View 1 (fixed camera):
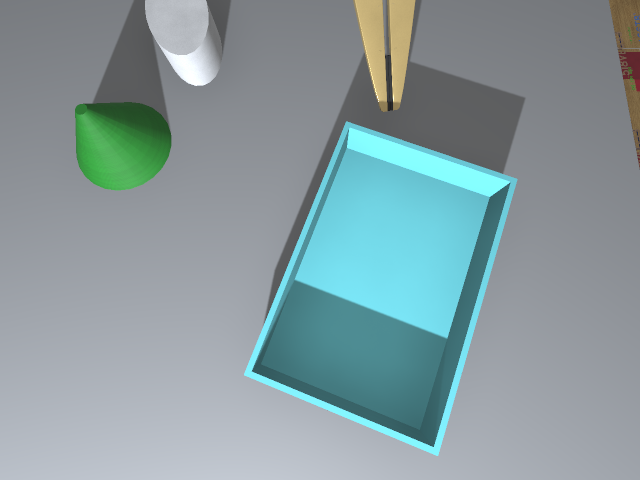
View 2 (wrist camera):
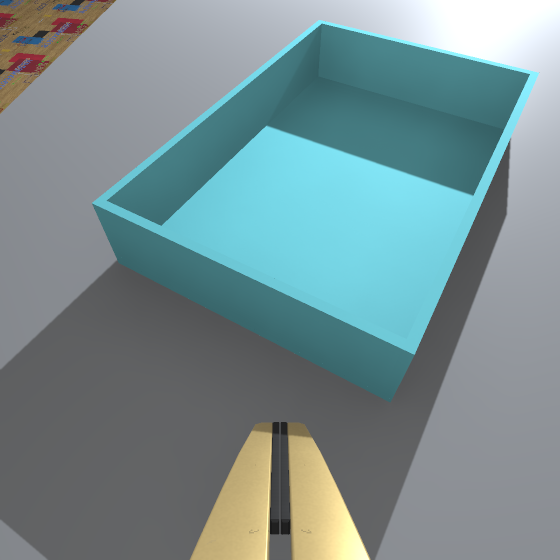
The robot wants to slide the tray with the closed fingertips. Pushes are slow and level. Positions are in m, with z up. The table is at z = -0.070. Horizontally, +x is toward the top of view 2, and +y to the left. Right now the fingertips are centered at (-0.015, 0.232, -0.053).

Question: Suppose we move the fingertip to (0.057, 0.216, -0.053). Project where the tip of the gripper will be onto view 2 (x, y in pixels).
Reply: (317, 254)

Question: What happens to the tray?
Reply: It slides along with almost no turn.
